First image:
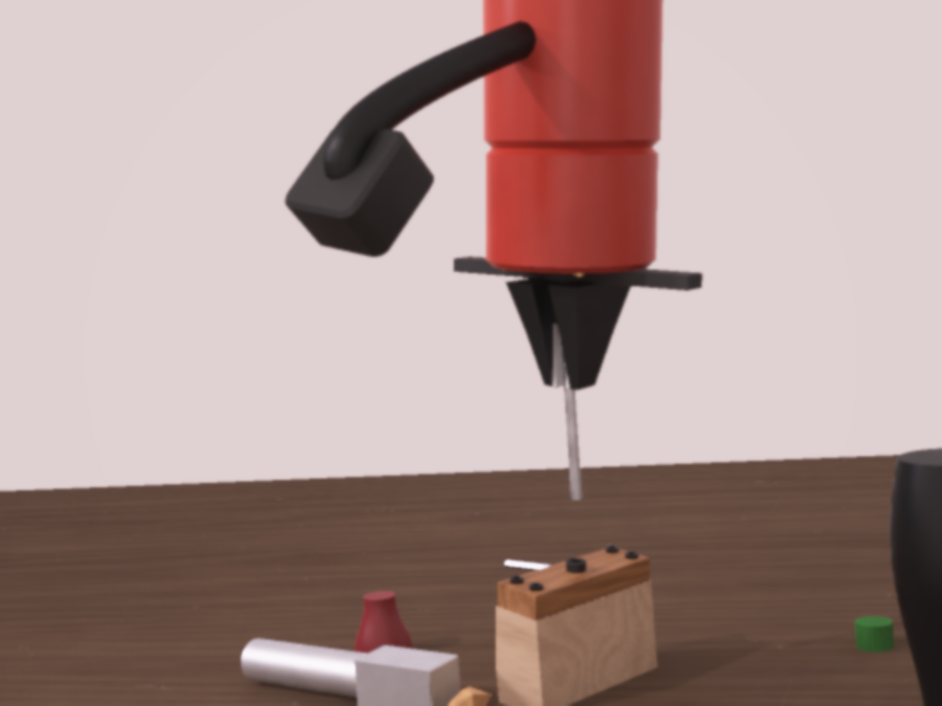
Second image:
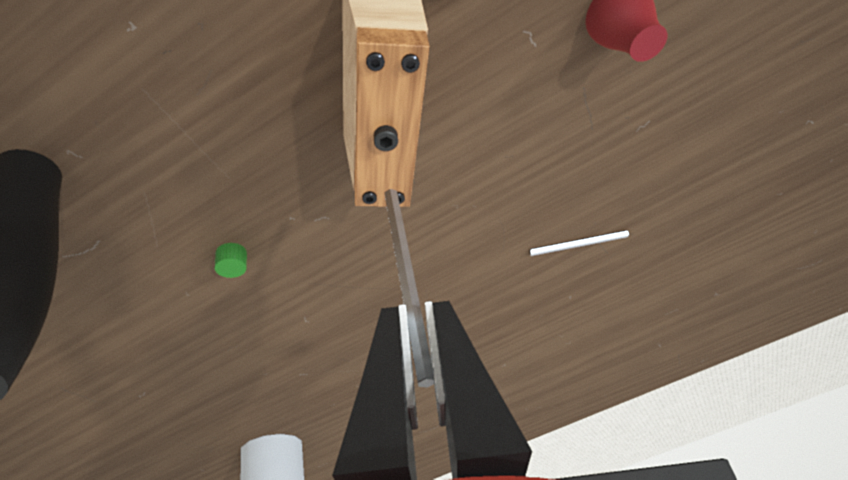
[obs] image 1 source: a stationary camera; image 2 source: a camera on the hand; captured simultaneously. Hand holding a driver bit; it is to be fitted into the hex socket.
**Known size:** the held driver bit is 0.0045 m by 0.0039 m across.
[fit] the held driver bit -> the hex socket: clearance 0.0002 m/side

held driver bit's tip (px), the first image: [576, 499]
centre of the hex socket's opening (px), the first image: [576, 560]
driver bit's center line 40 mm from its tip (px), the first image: [570, 403]
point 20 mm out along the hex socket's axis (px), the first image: [576, 514]
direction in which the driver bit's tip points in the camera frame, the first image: [0.07, 0.99, 0.15]
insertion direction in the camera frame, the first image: [0.00, 0.99, 0.17]
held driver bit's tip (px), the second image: [390, 193]
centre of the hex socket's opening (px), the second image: [386, 142]
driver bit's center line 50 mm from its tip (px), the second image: [415, 324]
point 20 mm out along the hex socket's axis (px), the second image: [389, 180]
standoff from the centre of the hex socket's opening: 26 mm
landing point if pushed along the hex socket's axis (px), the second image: [386, 142]
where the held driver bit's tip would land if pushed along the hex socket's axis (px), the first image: [576, 560]
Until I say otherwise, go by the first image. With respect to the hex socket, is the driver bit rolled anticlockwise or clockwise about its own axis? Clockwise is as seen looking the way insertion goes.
anticlockwise
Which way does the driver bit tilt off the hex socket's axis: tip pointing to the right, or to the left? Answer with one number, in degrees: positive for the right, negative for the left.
4
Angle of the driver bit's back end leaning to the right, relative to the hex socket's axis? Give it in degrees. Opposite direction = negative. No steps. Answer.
-4
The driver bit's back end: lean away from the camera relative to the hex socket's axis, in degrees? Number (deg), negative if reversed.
1
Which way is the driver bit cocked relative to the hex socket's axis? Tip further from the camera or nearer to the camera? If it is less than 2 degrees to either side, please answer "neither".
neither
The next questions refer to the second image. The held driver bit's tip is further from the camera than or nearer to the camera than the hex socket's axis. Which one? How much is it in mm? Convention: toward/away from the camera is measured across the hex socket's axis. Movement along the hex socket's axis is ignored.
0 mm
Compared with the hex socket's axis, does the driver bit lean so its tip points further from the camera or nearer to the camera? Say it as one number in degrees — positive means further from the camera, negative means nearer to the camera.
2
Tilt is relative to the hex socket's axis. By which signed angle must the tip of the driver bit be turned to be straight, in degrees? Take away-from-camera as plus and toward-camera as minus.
-2°
